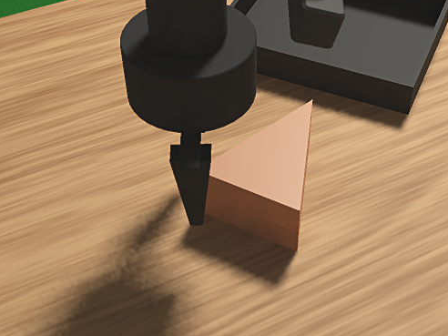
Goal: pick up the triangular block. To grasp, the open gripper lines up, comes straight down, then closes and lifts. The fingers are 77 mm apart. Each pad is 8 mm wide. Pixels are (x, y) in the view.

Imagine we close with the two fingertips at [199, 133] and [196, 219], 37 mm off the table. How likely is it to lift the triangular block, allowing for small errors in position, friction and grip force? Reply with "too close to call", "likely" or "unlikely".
too close to call
